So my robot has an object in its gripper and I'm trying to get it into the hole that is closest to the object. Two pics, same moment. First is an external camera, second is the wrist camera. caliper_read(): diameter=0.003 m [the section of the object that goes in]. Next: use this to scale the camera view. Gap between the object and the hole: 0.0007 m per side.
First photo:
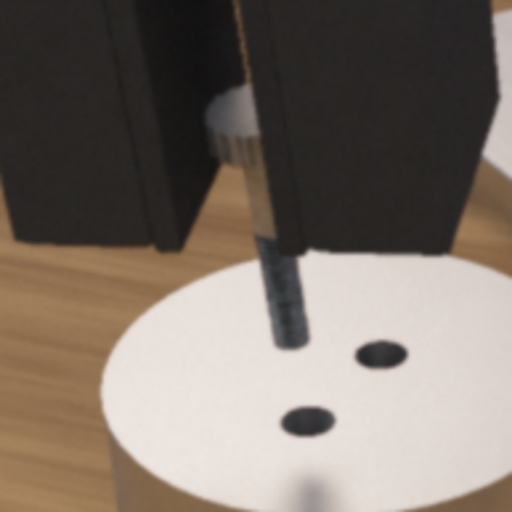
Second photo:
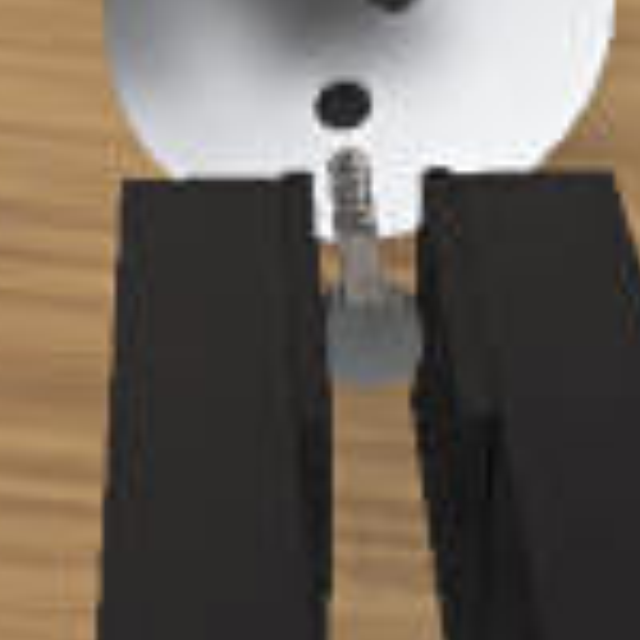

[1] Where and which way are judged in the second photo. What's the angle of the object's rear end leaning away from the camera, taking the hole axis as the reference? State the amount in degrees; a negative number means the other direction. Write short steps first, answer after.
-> Tip at (347, 163)
20 mm back along its center line: (369, 345)
If it were straight, that would be at (387, 328)
The difference has a component of 12.3 px farther from the camera
At about 12.83 px/mm, that's 12.3 / 12.83 = 1.0 mm
Its rear end leans asin(1.0 / 20) = 3° that way, so its tip points closer to the camera
Answer: +3
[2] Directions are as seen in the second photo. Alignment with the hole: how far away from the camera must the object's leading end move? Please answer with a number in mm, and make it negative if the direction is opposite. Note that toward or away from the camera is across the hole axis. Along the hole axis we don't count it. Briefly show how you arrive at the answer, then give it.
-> The second photo: tip at (347, 163), hole at (343, 106)
The first photo: tip at (292, 341), hole at (307, 421)
Let g be the gap along the axis, d the offset away from the second photo's camera, and s the offset to the right in the second photo
s ≈ -0.7 mm
In the second photo it looks 4.1 mm out along the axis: 0.51 g + 0.86 d = 4.1
In the first photo it looks 6.1 mm out along the axis: 0.82 g - 0.57 d - 0.04 s = 6.1
Solving: g = 7.6 mm, d = 0.3 mm
Answer: -0.3
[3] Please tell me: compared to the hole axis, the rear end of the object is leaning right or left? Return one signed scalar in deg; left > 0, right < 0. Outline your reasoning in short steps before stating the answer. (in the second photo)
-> Tip at (347, 163)
20 mm back along its center line: (369, 345)
If it were straight, that would be at (387, 328)
The difference has a component of 21.4 px left
At about 15.77 px/mm, that's 21.4 / 15.77 = 1.4 mm
Its rear end leans asin(1.4 / 20) = 4° that way, so its tip points right
Answer: +4
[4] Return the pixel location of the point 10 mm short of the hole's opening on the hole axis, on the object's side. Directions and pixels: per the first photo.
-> (299, 311)
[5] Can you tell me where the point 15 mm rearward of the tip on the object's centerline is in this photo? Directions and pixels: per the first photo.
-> (263, 171)
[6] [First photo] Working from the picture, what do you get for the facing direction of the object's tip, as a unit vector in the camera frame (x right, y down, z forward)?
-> [0.09, 0.75, 0.65]
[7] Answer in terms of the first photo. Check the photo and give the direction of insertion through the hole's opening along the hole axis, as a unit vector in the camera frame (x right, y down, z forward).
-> [0.02, 0.79, 0.62]
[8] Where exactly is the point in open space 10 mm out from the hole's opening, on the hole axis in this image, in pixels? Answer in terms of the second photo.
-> (361, 176)
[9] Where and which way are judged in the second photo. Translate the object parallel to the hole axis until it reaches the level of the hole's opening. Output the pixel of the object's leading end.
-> (335, 111)
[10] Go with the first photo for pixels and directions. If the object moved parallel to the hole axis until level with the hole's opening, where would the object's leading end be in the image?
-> (298, 423)
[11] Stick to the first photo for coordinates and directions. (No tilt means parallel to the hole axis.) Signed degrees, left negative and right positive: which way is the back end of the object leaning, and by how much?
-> -4°
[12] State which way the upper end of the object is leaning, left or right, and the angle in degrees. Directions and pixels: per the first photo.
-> Left, 4 degrees
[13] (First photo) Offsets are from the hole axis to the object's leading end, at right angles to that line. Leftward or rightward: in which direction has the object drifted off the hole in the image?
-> Leftward
